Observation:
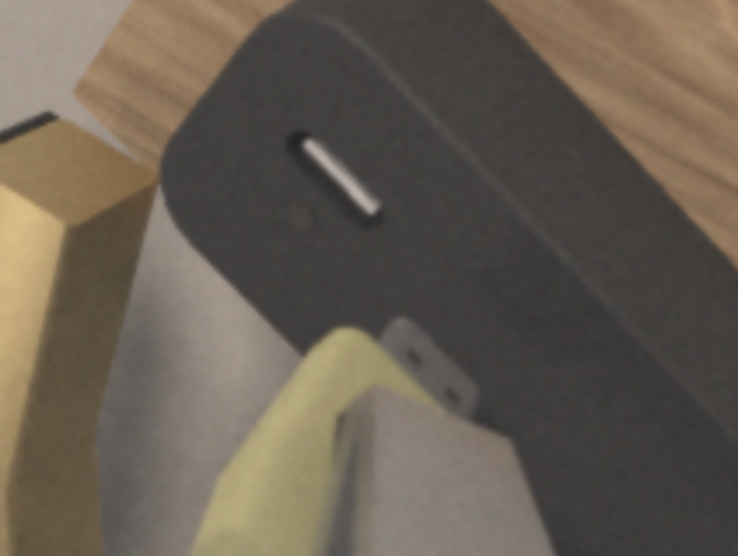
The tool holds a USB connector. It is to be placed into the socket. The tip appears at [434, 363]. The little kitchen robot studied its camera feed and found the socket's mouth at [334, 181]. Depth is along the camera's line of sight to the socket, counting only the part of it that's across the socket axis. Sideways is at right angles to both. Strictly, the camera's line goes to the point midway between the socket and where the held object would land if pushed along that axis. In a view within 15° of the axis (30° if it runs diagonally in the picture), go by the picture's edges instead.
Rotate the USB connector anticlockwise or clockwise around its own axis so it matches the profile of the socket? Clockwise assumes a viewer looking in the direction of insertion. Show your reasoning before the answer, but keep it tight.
Across its tip, its midline runs from [392, 320] to [476, 405]
Matched to the socket, that would run from [389, 323] to [478, 402]
So it's rolled about 4° clockwise
Answer: Anticlockwise
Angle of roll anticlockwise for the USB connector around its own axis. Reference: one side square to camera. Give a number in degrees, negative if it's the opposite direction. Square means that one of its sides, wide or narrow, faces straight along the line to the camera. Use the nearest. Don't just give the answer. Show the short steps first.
Across its tip, its midline runs from [392, 320] to [476, 405]
Square to the camera, that would run from [382, 333] to [487, 392]
So it's rolled about 19° clockwise
Answer: -19
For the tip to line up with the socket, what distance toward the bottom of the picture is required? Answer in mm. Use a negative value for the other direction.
-13.6
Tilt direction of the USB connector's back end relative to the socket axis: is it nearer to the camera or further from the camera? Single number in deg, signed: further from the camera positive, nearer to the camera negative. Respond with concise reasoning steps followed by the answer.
Tip at [434, 363]
10 mm back along its center line: [391, 440]
If it were straight, that would be at [362, 444]
The difference has a component of 20.4 px nearer to the camera
At about 11.0 px/mm, that's 20.4 / 11.0 = 1.9 mm
Its back end leans asin(1.9 / 10) = 11° that way, so its tip points further from the camera
Answer: -11
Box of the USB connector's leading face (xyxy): [387, 317, 481, 407]
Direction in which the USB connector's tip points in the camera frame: [0.20, -0.52, 0.83]
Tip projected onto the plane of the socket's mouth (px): [472, 320]
